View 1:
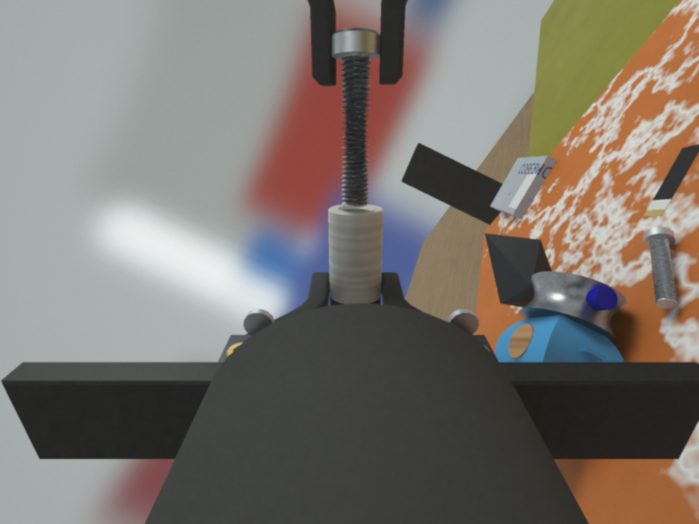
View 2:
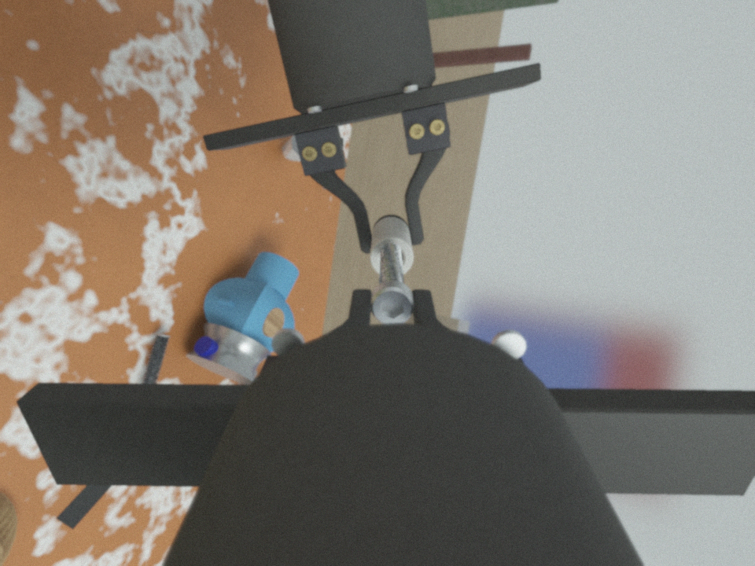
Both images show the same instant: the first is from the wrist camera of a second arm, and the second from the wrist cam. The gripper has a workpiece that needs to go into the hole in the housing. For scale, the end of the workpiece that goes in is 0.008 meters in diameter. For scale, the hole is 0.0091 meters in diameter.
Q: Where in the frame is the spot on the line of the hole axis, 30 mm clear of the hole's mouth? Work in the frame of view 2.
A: (392, 293)
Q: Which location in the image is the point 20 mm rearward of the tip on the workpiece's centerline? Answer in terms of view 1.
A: (355, 132)
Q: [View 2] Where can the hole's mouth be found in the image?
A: (391, 258)
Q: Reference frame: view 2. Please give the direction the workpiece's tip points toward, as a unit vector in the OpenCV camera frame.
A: [0.02, -0.43, 0.90]
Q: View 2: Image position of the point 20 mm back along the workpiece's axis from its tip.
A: (391, 273)
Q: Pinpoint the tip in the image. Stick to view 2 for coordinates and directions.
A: (390, 251)
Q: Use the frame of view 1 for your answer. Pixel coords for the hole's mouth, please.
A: (355, 208)
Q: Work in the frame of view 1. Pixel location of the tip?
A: (355, 204)
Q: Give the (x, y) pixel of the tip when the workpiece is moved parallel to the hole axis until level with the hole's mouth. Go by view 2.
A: (390, 250)
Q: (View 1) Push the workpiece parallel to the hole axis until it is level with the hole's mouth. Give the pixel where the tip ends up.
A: (355, 210)
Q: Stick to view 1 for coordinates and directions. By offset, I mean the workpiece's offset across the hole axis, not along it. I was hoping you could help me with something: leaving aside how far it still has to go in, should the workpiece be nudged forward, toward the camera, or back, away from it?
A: back
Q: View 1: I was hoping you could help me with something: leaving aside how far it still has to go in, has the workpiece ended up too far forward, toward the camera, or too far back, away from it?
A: forward
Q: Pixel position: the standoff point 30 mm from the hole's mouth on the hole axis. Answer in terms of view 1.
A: (356, 100)
